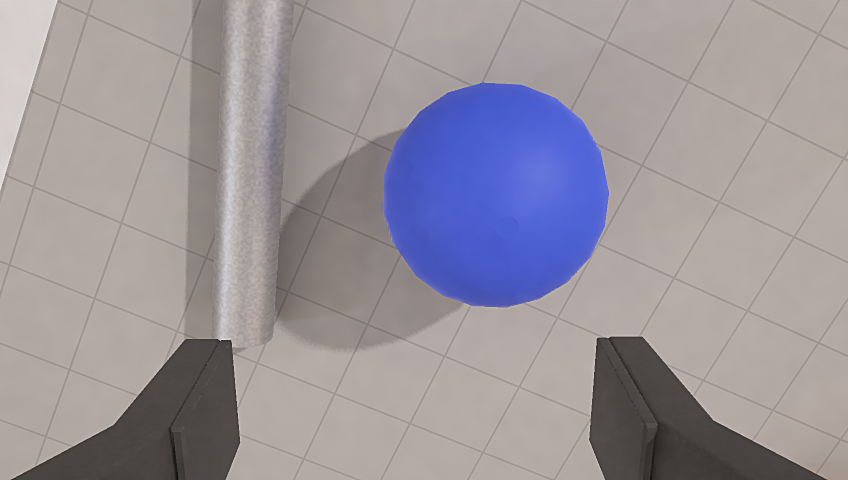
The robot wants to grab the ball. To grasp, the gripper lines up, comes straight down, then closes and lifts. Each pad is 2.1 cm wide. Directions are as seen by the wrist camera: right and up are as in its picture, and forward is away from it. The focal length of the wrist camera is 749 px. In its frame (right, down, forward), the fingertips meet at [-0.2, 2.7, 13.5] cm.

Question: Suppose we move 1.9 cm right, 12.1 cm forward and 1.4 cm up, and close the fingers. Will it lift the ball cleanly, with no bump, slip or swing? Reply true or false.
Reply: false
